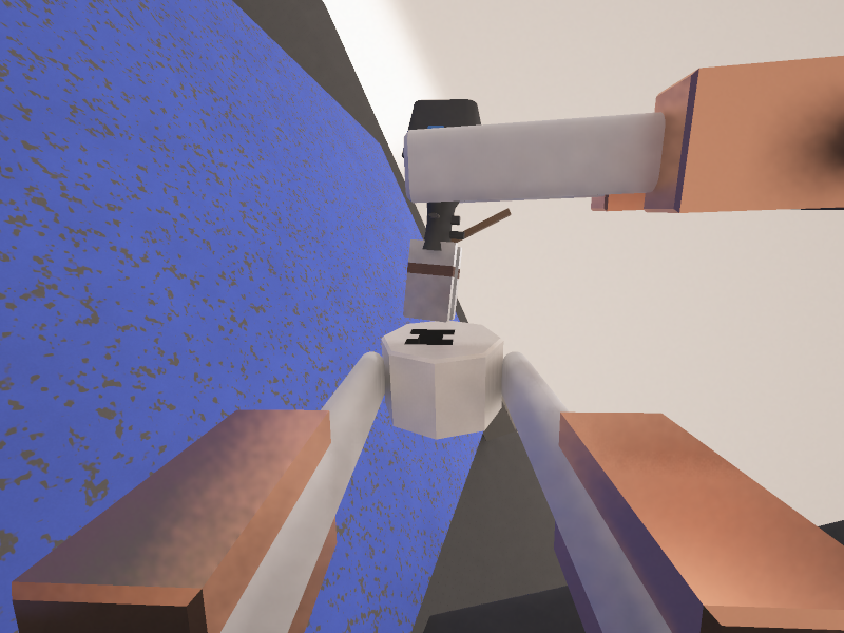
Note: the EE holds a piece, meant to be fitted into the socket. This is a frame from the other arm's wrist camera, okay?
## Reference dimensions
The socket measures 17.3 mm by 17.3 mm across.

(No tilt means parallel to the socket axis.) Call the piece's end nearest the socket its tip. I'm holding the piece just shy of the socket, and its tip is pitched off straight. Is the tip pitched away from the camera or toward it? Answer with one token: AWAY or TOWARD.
TOWARD
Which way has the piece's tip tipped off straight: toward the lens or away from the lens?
Toward the lens, by 11.9°.
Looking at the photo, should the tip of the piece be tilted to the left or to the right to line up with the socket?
To the right.
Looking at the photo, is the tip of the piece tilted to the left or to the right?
To the left.
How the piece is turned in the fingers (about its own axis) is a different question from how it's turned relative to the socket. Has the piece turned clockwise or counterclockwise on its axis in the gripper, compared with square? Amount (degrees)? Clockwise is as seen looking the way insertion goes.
7.0 degrees clockwise
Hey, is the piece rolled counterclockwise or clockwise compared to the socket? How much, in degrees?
6.4 degrees clockwise
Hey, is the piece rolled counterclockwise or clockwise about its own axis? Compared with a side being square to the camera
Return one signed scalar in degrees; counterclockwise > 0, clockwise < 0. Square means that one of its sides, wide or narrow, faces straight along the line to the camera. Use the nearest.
-12.3
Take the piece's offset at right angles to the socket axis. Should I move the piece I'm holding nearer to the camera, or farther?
I should move it farther.
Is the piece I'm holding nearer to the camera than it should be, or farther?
It's nearer than it should be.
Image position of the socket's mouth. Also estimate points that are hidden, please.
(430, 336)
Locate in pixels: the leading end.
(429, 318)
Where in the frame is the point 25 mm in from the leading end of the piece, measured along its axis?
(437, 246)
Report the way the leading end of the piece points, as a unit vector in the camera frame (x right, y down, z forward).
[-0.10, 0.99, 0.08]
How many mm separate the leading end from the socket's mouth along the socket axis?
9.7 mm
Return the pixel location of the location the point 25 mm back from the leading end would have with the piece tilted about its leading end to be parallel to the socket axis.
(427, 246)
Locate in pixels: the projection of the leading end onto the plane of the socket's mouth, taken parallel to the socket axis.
(430, 344)
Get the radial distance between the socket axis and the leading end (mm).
8.4
